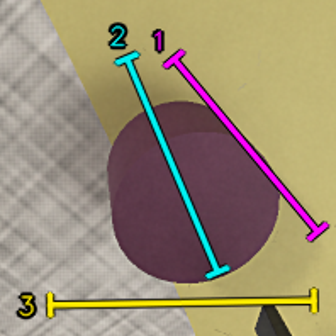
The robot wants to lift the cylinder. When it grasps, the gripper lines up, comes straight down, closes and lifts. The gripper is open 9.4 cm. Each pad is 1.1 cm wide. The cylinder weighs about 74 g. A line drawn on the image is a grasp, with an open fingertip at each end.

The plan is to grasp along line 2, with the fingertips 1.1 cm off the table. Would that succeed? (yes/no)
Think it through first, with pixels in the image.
Open fingertips: (127, 58) and (217, 272)
Way in: clear.
The fingers overlap it by 2.4 cm from their tips.
Width at the pads: 5.4 cm
Once gripped, the pads press on it head-on.
Weight: about 74 g
Center of mass: (187, 190), 0.1 cm horizontally from the middle of where it's gripped
The pads can hold that.
Answer: yes
